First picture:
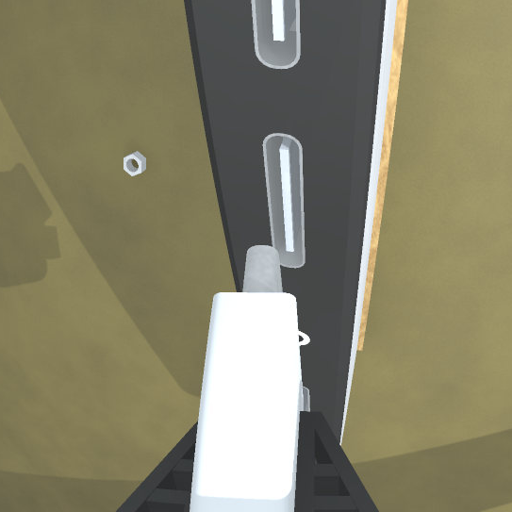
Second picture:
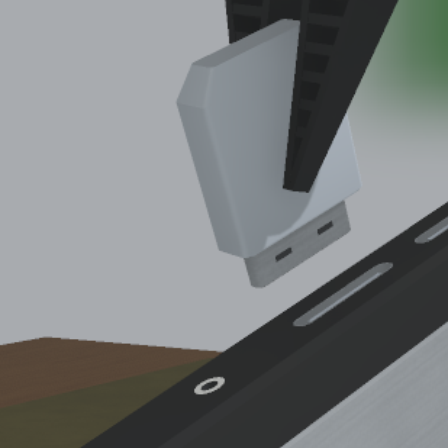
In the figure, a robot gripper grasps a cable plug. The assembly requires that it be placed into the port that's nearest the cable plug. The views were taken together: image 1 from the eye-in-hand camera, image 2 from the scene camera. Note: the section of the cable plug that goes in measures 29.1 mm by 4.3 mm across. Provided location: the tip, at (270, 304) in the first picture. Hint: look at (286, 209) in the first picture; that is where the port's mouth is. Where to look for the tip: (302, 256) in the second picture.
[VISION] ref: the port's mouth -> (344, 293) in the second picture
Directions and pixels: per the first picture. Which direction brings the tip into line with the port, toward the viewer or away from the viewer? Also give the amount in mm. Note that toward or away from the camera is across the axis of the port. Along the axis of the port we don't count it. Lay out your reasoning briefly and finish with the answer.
The first picture: tip at (270, 304), port at (286, 209)
The second picture: tip at (302, 256), port at (344, 293)
Let g be the gap along the axis, d the offset away from the first picture's camera, and s the offset to the right in the first picture
s ≈ 1.7 mm
In the first picture it looks 14.6 mm out along the axis: 0.75 g + 0.66 d - 0.01 s = 14.6
In the second picture it looks 10.7 mm out along the axis: 0.93 g - 0.14 d - 0.33 s = 10.7
Solving: g = 13.2 mm, d = 7.2 mm
Answer: toward, 7.2 mm

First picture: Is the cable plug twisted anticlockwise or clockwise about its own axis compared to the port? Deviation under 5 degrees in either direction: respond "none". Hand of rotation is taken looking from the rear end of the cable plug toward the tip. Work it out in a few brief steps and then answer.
Across its tip, its midline runs from (256, 304) to (284, 304)
Matched to the port, that would run from (256, 303) to (284, 304)
So it's rolled about 0°
Answer: none

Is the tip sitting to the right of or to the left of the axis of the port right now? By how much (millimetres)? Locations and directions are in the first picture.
right, 1.7 mm

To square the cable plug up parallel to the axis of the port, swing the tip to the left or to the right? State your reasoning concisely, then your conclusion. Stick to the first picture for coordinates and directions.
Tip at (270, 304)
30 mm back along its center line: (259, 499)
If it were straight, that would be at (219, 494)
The difference has a component of 40.0 px to the right
At about 7.85 px/mm, that's 40.0 / 7.85 = 5.1 mm
Its rear end leans asin(5.1 / 30) = 10° that way, so its tip points to the left
Answer: right
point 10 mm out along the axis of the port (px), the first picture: (271, 258)
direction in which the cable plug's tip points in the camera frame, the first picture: [-0.01, -0.77, 0.64]
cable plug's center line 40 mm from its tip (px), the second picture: (259, 86)
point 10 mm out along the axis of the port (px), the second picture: (330, 254)
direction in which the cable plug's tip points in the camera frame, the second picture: [0.17, 0.83, 0.53]
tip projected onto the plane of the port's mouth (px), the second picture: (321, 309)
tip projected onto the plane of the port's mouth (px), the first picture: (288, 239)

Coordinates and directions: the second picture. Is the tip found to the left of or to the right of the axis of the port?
left
